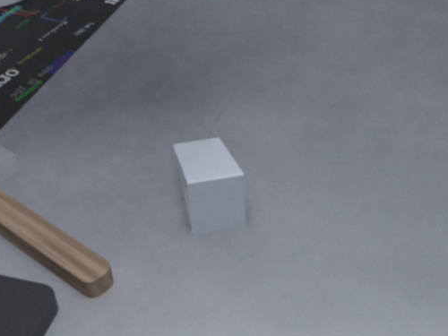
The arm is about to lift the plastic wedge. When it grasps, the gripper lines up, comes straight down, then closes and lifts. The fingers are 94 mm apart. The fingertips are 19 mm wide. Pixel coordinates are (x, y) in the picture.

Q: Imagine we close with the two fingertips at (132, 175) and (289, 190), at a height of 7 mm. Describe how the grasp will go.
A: It's held firmly, and lifts cleanly.
